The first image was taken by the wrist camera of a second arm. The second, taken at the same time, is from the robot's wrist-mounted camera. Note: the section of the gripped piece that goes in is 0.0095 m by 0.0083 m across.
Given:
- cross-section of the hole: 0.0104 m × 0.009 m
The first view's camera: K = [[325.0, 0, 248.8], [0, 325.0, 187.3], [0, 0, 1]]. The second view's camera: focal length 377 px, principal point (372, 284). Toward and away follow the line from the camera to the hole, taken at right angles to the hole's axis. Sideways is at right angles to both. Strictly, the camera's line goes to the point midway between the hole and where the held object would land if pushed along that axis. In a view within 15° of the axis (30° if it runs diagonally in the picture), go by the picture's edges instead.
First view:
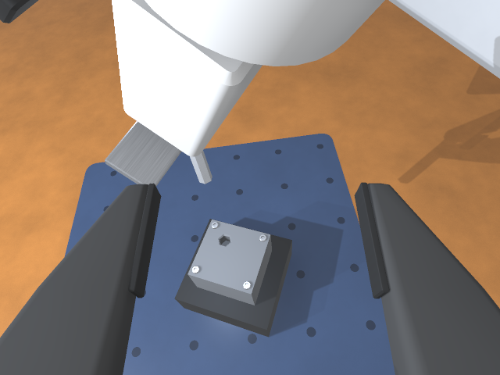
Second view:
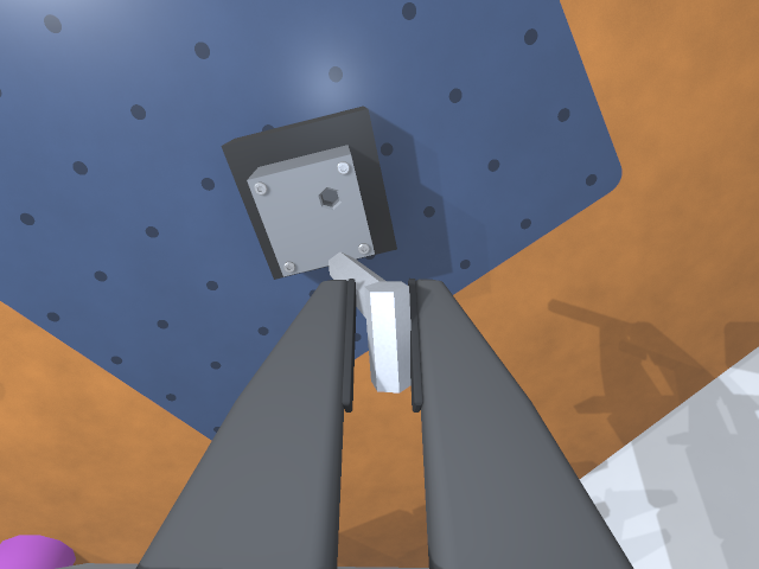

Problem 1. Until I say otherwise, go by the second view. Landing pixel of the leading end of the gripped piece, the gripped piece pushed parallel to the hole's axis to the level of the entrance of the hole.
(336, 196)
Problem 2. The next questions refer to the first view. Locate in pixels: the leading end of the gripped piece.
(206, 180)
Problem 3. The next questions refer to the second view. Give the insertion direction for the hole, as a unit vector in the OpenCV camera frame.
[-0.10, -0.46, 0.88]
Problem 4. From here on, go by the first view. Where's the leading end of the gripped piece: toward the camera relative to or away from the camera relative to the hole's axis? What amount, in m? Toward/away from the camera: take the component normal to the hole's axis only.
Away, 0.0030 m
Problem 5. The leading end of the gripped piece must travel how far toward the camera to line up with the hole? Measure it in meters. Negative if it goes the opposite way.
+0.0030
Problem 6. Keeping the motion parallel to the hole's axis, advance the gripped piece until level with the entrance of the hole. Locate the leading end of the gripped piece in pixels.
(226, 236)
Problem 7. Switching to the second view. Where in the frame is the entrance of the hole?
(330, 198)
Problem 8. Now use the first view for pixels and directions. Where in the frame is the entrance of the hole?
(224, 240)
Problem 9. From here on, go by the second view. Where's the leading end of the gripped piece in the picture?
(341, 265)
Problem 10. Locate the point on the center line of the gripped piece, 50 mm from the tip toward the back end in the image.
(388, 309)
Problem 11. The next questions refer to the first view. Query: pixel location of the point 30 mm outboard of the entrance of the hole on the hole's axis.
(219, 224)
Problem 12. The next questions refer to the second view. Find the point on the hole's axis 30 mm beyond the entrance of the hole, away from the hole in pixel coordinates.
(330, 215)
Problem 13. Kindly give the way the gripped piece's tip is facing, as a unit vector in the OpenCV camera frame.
[-0.28, -0.23, 0.93]
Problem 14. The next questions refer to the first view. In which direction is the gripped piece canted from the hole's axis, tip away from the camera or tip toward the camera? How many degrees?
Toward, 17°
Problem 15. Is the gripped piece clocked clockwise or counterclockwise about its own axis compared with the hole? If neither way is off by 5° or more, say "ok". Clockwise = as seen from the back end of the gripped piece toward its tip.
Clockwise
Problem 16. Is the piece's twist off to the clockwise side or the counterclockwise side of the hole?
clockwise
